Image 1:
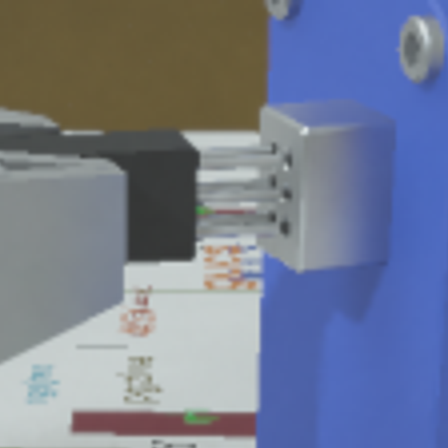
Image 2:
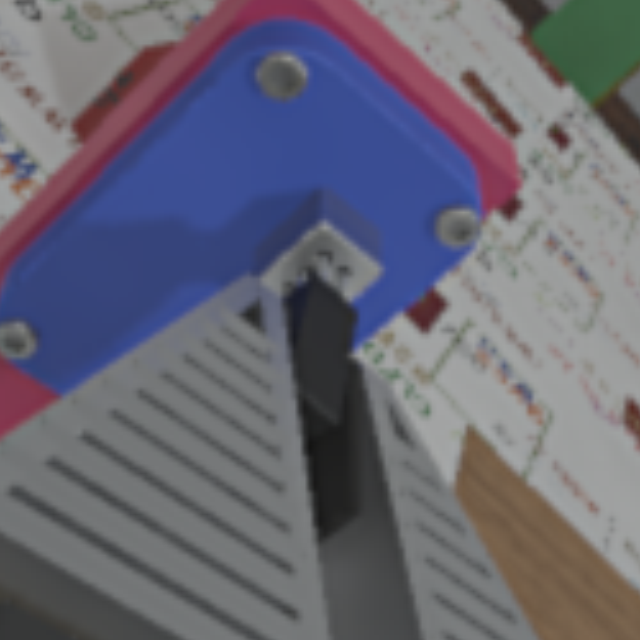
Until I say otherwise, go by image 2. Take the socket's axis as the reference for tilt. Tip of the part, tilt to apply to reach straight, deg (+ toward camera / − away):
5°

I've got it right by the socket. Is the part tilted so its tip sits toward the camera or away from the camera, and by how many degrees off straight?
Tip away from the camera, 5°

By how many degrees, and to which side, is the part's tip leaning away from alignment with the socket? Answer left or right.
6 degrees, right

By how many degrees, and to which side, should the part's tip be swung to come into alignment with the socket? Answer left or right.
6 degrees, left
